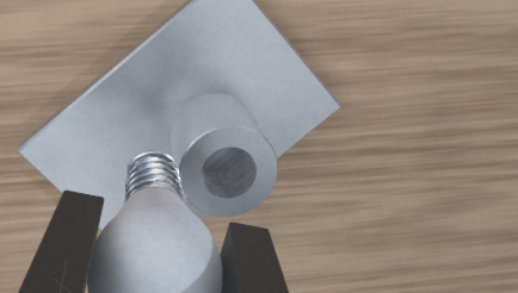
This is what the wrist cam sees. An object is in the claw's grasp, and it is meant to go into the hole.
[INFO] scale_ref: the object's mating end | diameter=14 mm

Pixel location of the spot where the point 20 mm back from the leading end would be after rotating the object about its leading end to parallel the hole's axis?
(157, 217)

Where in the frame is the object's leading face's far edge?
(159, 190)

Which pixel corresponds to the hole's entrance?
(229, 172)

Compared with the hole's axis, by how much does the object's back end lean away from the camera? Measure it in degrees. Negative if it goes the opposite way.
10.1

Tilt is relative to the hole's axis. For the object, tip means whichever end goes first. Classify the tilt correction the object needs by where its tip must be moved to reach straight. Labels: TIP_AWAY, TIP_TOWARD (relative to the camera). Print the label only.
TIP_AWAY

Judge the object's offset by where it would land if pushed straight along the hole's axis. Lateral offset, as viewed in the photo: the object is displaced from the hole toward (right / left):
Left

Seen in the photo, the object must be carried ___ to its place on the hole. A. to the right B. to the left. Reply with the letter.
A

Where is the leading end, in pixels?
(152, 170)

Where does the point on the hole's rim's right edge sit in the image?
(256, 165)

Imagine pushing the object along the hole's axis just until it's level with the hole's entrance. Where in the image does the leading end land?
(152, 166)

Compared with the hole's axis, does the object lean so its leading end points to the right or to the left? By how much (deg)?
4.7° right

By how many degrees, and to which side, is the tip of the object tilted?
4.7° to the right

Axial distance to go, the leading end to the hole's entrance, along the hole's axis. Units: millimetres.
2 mm

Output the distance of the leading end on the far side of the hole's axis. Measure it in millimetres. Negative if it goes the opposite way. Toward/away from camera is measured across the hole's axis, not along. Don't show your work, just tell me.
-8

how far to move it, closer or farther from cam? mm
farther, 8 mm
